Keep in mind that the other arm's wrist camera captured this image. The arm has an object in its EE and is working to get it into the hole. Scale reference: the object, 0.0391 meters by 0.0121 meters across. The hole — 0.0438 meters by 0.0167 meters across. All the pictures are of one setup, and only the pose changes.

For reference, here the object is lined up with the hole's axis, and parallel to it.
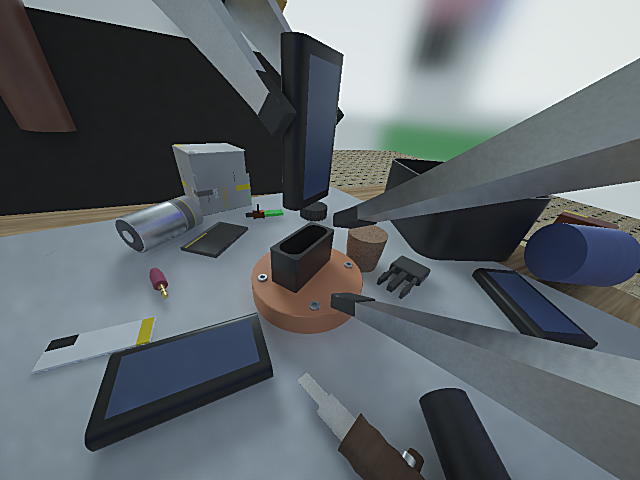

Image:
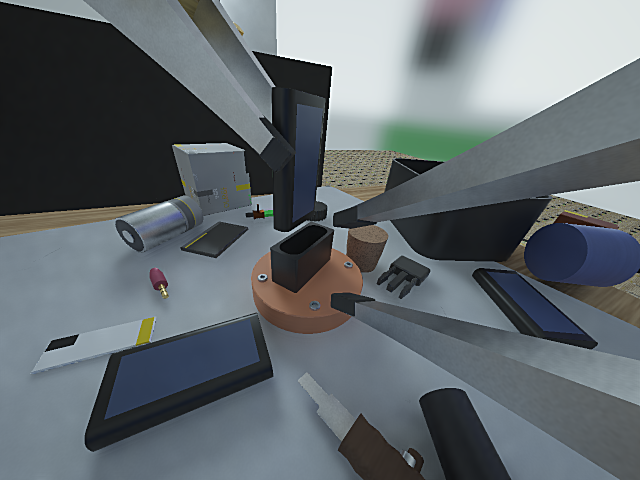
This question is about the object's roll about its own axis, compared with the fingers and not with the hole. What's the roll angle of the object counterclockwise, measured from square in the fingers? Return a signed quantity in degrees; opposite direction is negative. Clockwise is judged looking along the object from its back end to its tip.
-13

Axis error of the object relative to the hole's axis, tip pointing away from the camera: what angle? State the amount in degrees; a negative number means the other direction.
-2

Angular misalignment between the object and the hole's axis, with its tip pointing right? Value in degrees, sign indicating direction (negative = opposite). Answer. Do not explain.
-1
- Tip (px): (295, 220)
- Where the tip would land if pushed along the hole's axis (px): (295, 234)
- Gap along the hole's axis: 0.0107 m

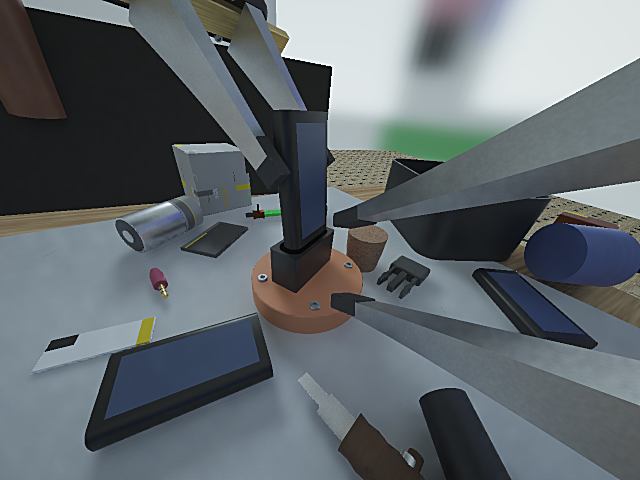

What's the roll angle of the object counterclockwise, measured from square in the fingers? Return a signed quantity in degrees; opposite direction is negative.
0

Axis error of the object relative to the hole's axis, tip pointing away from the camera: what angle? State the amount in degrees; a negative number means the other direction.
-3

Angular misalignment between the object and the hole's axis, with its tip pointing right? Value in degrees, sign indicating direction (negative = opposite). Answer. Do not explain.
5
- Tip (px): (306, 235)
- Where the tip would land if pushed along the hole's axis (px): (306, 240)
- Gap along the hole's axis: 0.0036 m

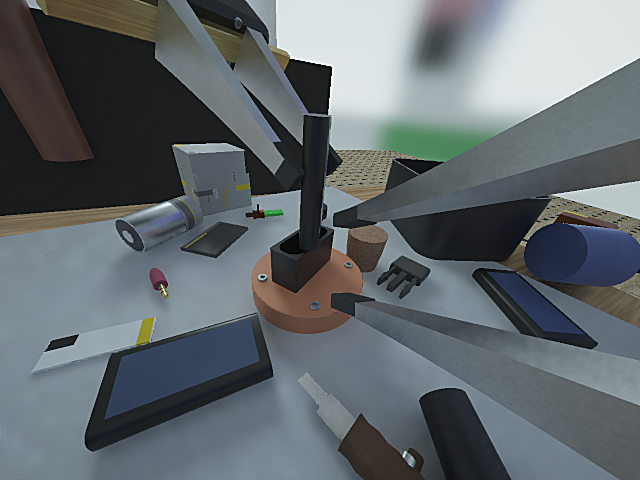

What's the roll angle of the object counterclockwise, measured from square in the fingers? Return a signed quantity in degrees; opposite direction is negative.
26

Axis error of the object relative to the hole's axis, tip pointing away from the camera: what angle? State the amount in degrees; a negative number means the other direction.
0

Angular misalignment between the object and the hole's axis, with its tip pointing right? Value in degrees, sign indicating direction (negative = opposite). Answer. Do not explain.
0
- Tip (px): (310, 234)
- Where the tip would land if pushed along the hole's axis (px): (310, 237)
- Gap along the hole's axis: 0.0024 m
